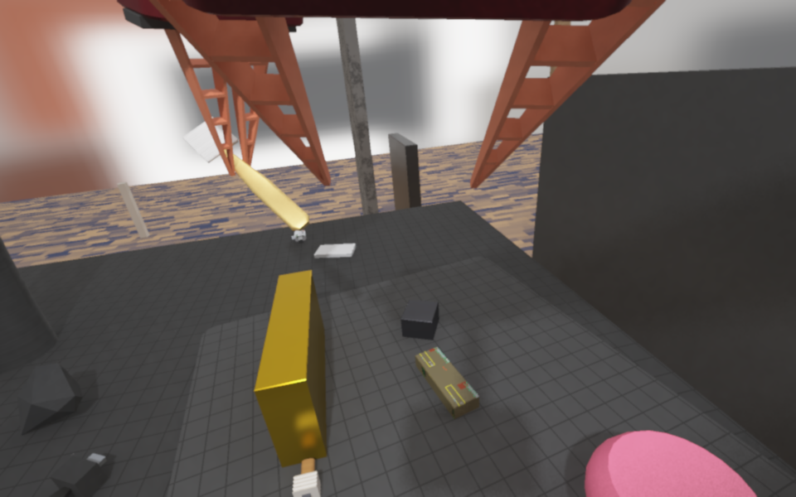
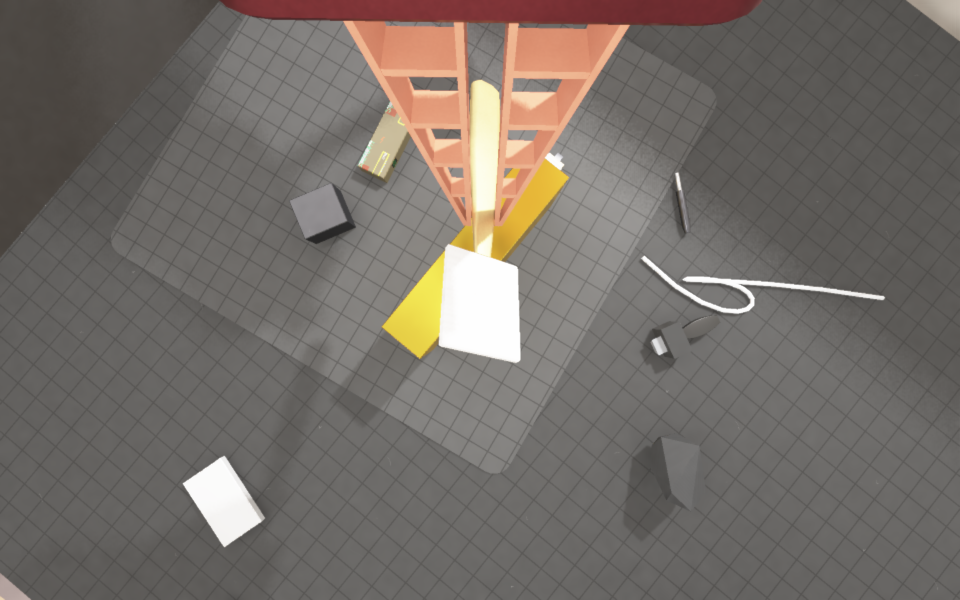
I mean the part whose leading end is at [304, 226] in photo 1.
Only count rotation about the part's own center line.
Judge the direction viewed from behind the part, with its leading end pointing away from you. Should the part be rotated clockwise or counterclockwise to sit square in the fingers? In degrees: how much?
counterclockwise, 29°
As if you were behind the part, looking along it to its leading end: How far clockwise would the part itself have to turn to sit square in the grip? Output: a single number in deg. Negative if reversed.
-29
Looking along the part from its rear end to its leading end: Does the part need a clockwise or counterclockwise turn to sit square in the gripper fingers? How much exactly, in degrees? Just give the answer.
counterclockwise, 29°
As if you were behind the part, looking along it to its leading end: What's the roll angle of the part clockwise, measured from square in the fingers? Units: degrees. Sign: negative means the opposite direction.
29
